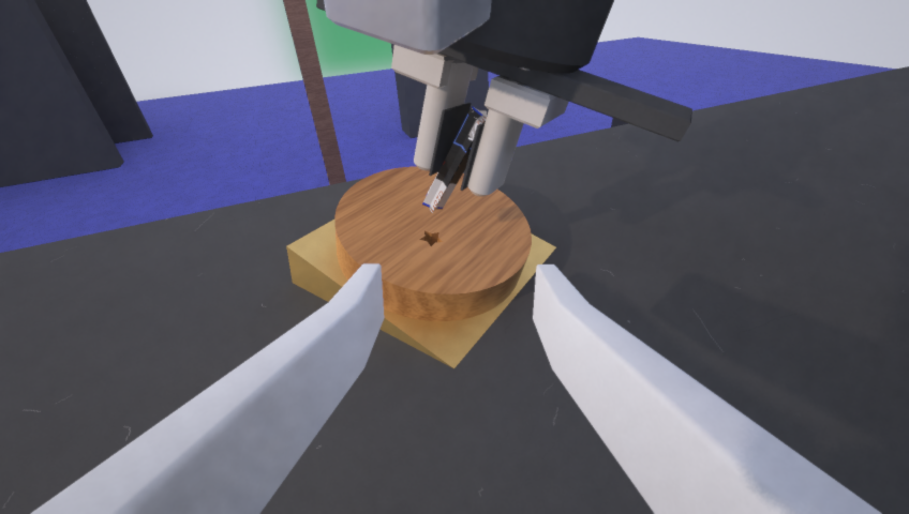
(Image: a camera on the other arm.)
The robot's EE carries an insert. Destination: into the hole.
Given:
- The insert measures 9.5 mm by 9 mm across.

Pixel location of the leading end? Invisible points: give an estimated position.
(432, 204)
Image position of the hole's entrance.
(431, 238)
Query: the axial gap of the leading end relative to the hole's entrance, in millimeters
21.5
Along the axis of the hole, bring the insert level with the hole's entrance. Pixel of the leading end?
(426, 240)
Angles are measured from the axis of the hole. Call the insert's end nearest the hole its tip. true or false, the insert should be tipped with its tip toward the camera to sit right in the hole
true
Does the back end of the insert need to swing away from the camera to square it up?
Yes
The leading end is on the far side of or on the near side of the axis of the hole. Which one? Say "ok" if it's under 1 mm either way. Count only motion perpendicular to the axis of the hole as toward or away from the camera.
near side
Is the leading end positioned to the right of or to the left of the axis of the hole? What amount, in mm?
2.1 mm left
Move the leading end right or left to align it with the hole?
right
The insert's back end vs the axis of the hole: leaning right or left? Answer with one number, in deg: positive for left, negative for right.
-14.1
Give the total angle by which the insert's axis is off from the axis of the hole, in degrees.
17.2
